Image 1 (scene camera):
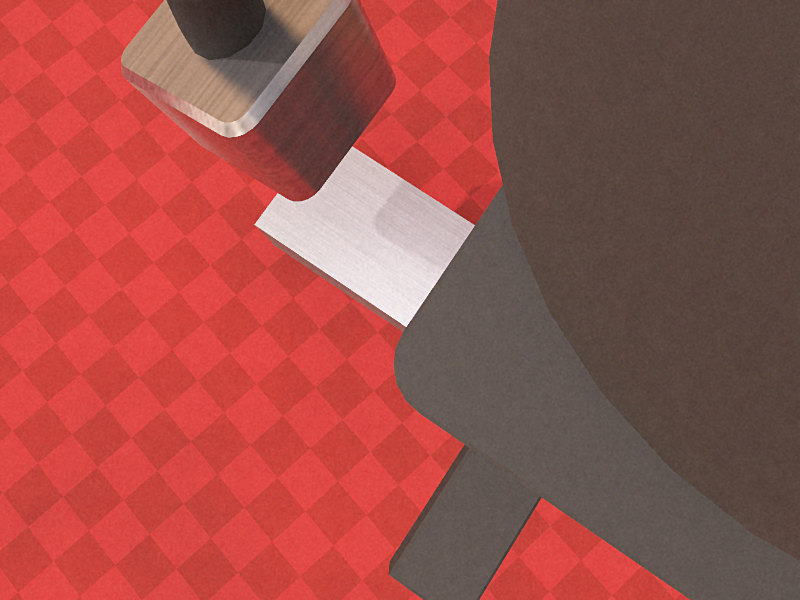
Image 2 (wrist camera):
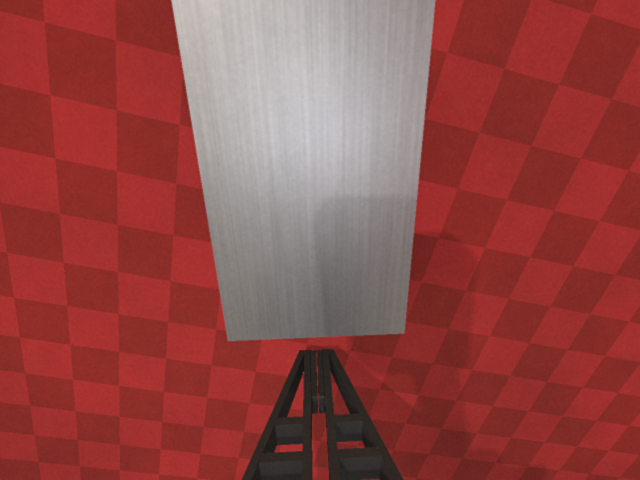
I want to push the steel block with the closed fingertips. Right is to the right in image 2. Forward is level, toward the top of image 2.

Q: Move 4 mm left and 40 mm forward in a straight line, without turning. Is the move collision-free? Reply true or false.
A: false
